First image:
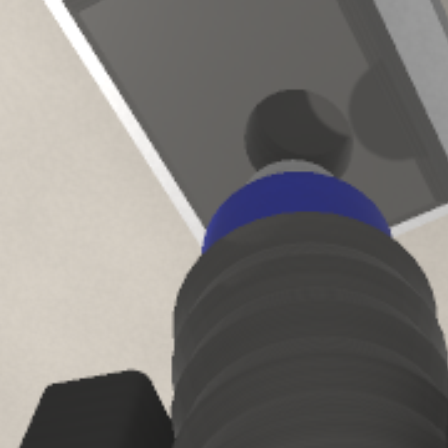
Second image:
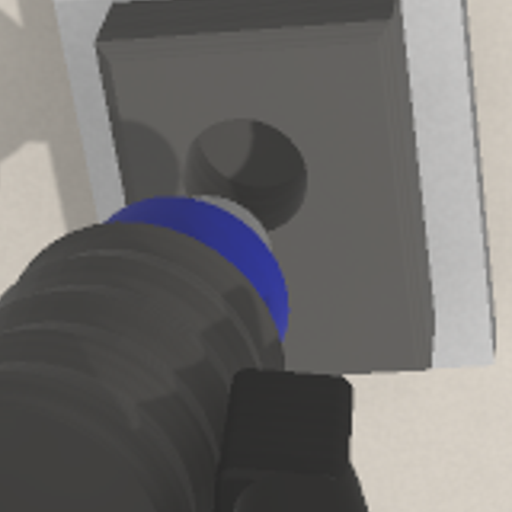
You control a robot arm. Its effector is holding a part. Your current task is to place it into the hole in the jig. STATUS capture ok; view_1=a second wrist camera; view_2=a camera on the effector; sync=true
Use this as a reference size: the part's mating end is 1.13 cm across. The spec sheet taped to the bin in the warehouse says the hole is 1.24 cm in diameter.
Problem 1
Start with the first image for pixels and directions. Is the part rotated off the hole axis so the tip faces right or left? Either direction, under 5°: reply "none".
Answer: Left
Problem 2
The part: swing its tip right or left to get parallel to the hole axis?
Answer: Right
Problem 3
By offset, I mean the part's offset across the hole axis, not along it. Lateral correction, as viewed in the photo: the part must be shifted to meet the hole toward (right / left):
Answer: Left
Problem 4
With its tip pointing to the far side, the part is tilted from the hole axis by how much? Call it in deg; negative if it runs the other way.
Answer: 0
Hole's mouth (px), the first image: (298, 143)
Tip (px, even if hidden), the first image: (293, 208)
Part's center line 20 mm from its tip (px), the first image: (305, 312)
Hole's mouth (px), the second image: (244, 177)
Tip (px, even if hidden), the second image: (214, 251)
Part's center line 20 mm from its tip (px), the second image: (154, 342)
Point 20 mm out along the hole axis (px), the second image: (218, 274)
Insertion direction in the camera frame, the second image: [0.06, -0.58, 0.81]
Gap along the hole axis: 16 mm
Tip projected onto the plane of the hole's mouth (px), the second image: (236, 174)
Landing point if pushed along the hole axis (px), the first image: (306, 143)
